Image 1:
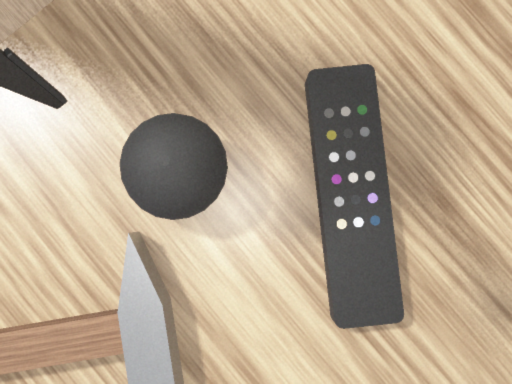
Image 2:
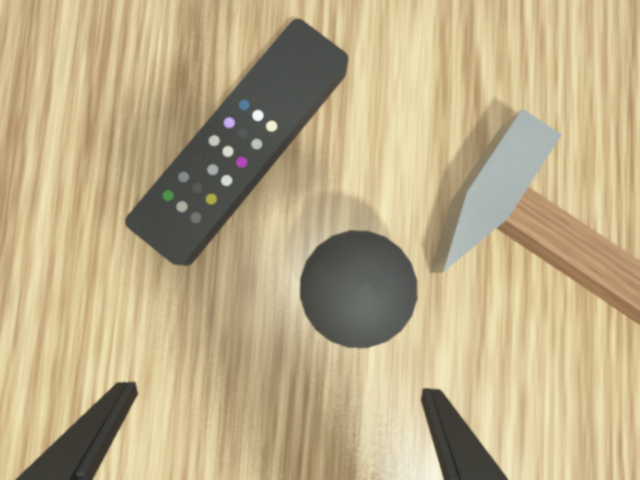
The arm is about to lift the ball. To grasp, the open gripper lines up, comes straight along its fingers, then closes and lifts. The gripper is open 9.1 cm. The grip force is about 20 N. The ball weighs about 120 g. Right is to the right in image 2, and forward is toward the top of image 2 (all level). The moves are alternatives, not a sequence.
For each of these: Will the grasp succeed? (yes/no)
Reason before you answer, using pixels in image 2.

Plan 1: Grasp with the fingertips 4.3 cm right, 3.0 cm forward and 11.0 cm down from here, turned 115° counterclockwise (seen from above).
Open fingertips: (337, 218) and (398, 359)
Their height above the table: 4.4 cm
Way in: clear.
The fingers overlap it by 2.6 cm from their tips.
Width at the pads: 6.8 cm
Once gripped, the pads press on it about 15° from head-on.
Weight: about 120 g
Center of mass: (357, 288)
The pads can hold that.
Answer: yes

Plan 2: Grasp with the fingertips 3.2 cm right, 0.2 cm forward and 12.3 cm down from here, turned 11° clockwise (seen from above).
Open fingertips: (276, 316) and (419, 348)
Their height above the table: 3.2 cm
Way in: clear.
The fingers overlap it by 1.7 cm from their tips.
They meet a corner or a slope.
That's too steep for friction to hold.
Answer: no

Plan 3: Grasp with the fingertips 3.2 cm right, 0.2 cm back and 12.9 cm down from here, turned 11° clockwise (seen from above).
Open fingertips: (277, 322) and (417, 353)
Their height above the table: 2.6 cm
Way in: clear.
The fingers overlap it by 1.3 cm from their tips.
They only catch its edge, so the first finger pushes it aside.
Answer: no

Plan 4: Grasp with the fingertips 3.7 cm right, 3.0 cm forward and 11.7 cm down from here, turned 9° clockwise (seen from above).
Open fingertips: (283, 273) and (429, 301)
Their height above the table: 3.8 cm
Way in: clear.
The fingers overlap it by 3.4 cm from their tips.
Width at the pads: 7.1 cm
Once gripped, the pads press on it about 15° from head-on.
Weight: about 120 g
Center of mass: (357, 288)
The pads can hold that.
Answer: yes
